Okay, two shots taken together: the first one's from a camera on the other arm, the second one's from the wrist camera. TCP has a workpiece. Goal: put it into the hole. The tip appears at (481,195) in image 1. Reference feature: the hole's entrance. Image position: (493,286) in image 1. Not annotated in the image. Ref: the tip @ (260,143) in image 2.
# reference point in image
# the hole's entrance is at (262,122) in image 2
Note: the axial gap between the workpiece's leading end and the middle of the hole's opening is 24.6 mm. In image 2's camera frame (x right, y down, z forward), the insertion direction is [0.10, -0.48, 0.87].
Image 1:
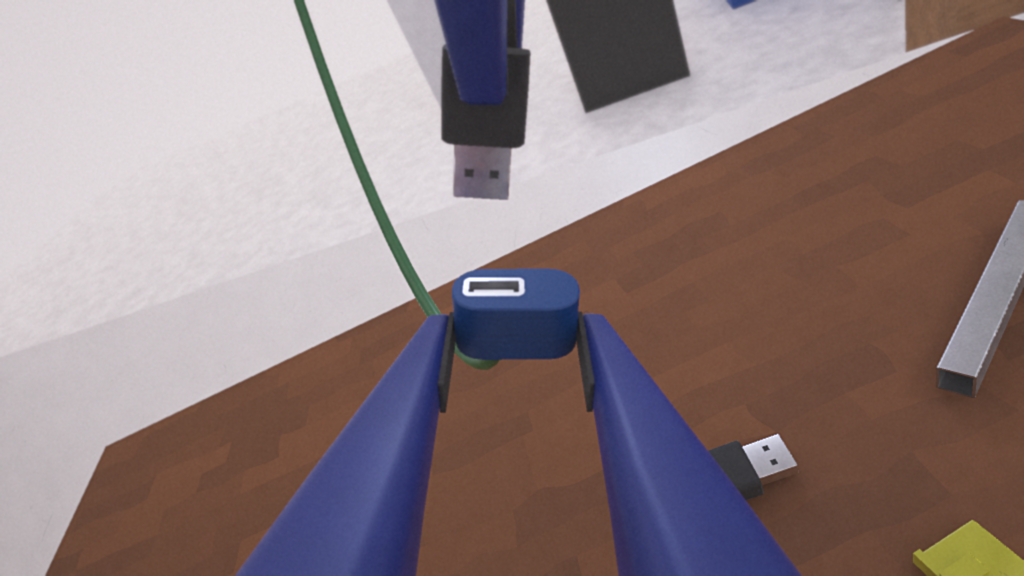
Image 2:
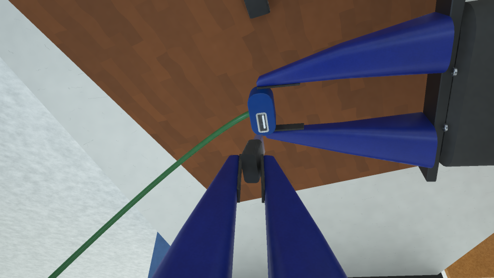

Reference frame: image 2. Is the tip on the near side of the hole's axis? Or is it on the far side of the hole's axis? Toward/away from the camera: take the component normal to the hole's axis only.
far side
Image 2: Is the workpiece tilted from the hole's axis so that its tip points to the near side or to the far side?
far side
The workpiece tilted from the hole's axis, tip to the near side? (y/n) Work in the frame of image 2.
no
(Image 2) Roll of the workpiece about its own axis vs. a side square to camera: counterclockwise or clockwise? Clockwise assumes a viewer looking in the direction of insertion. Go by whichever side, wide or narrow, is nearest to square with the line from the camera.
counterclockwise
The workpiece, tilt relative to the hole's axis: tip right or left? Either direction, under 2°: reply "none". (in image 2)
right
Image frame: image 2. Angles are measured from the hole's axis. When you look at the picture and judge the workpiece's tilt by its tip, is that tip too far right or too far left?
The tip is too far right.
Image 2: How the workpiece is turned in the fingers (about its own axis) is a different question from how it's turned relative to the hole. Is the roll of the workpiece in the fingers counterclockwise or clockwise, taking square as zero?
counterclockwise
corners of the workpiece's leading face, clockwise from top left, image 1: (454,189), (508,193), (508,200), (452,197)
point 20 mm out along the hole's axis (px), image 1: (491,214)
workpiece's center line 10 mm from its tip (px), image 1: (482,150)
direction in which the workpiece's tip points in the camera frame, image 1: [-0.06, 0.86, 0.50]
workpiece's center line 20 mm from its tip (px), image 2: (253,159)
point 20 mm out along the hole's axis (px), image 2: (260,136)
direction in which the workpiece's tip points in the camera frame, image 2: [0.22, -0.42, 0.88]
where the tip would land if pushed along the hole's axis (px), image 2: (262,125)
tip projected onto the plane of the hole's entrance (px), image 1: (485,285)
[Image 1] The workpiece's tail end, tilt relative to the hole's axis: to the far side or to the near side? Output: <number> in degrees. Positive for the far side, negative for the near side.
6
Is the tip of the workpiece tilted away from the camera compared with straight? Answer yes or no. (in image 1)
no
